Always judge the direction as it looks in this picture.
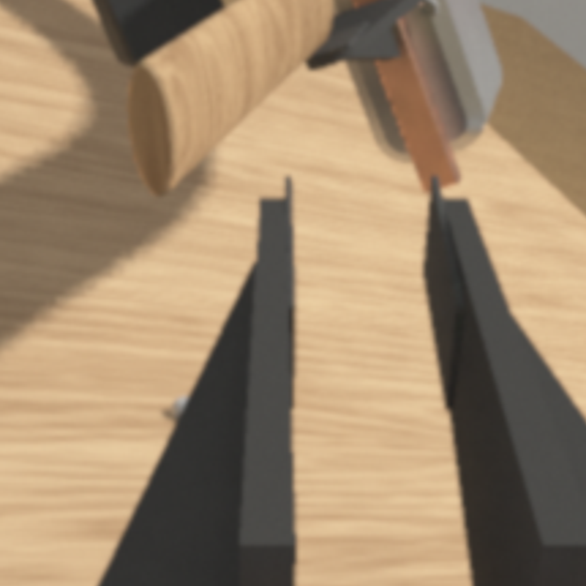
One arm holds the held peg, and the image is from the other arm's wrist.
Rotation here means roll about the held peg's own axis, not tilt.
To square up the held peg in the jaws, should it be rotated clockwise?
no
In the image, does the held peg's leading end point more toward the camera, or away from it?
toward
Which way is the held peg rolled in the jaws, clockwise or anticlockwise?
clockwise
